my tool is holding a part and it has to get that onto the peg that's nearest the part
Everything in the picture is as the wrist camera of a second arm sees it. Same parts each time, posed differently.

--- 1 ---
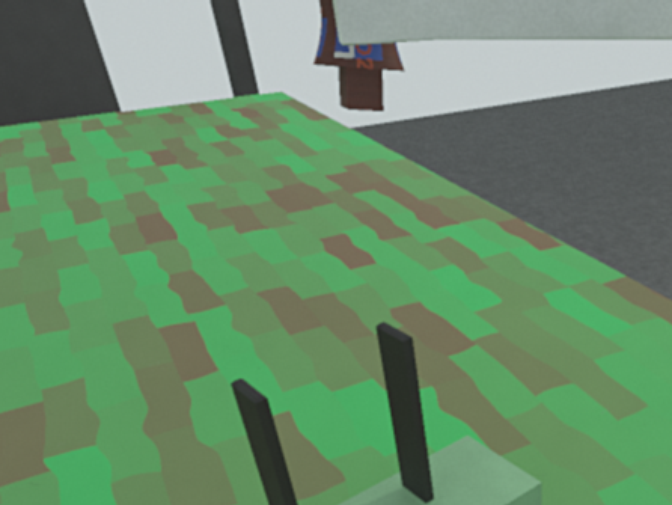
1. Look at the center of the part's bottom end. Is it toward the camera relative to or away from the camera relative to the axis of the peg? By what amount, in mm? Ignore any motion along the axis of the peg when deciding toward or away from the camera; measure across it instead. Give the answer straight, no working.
5.2 mm away

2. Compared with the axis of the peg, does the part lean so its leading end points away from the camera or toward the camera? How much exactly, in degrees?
9 deg toward

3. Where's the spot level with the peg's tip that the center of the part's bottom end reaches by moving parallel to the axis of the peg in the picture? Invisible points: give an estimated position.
(393, 321)

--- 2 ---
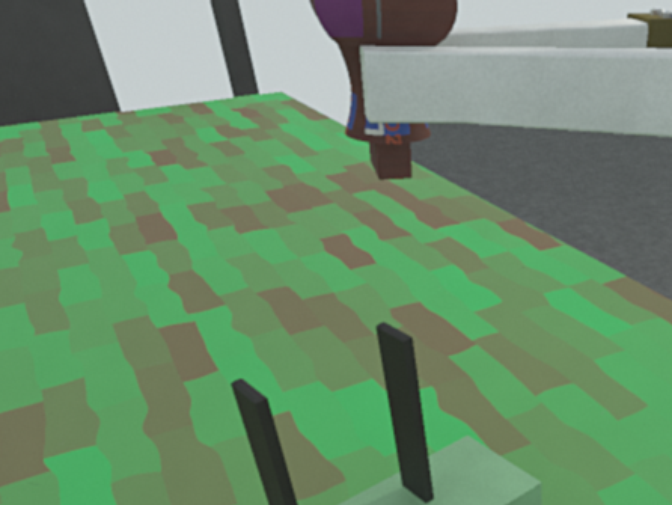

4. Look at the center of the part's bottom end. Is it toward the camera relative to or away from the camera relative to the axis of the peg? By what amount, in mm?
6.2 mm away

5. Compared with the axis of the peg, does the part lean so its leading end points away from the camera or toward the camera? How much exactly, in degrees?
0 deg

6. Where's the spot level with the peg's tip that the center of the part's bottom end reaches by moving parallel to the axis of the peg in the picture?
(410, 317)

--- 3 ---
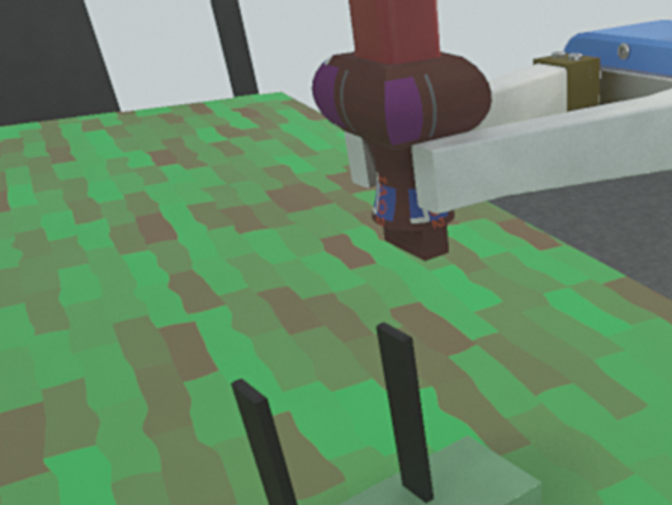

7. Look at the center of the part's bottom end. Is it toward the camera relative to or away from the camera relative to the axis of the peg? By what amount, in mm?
1.0 mm away

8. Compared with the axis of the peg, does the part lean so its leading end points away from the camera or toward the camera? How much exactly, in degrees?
2 deg away

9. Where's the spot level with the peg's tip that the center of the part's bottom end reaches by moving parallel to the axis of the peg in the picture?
(425, 324)

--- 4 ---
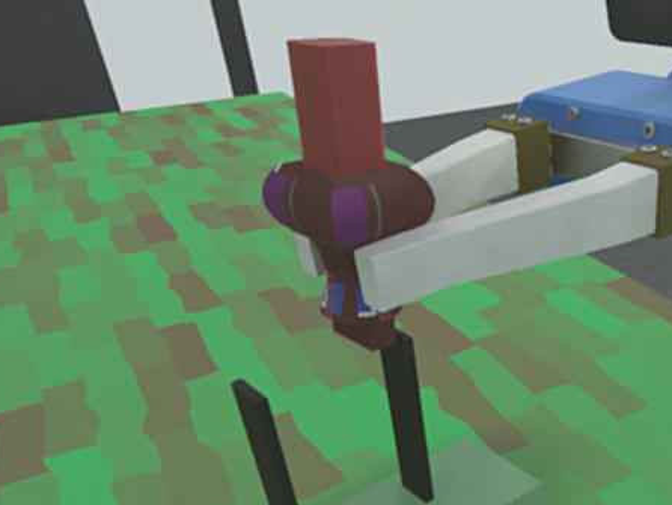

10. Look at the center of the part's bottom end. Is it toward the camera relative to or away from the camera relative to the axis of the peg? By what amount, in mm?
3.8 mm toward

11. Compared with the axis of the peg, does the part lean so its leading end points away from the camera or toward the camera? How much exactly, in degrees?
2 deg toward

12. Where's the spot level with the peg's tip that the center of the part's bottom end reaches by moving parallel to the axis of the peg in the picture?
(365, 338)

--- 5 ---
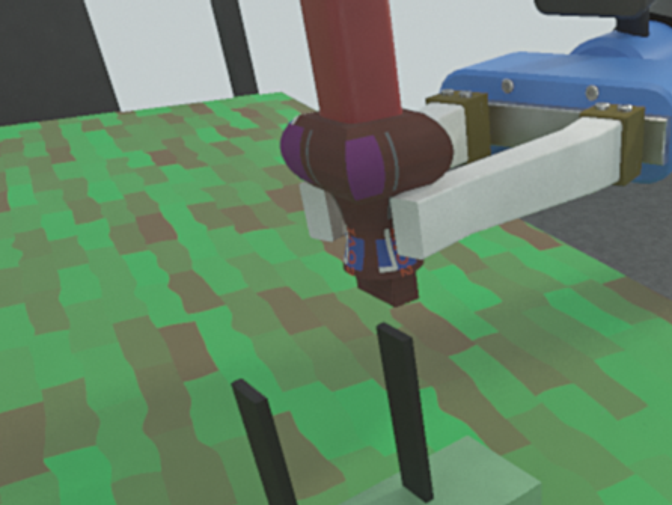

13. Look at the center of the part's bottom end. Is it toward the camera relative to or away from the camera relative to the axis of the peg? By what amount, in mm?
0.0 mm

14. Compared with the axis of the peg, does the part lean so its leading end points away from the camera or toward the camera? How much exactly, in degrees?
0 deg

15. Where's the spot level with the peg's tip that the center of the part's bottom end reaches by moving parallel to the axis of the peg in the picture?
(393, 329)

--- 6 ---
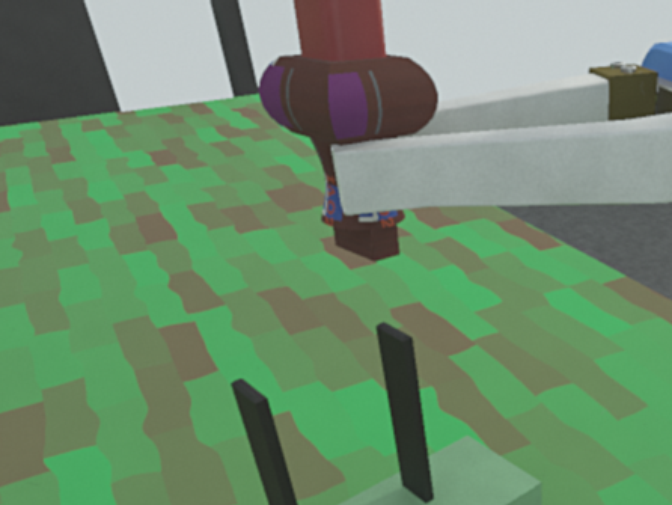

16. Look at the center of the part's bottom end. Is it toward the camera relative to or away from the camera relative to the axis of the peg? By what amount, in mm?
3.0 mm away

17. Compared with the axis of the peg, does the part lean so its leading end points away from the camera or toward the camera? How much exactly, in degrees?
3 deg toward

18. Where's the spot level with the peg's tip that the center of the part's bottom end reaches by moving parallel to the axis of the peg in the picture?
(379, 326)
